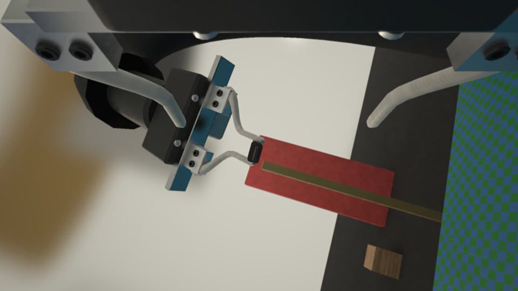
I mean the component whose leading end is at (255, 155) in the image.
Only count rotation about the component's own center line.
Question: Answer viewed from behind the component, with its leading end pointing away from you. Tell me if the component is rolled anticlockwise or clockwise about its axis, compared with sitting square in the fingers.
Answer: clockwise
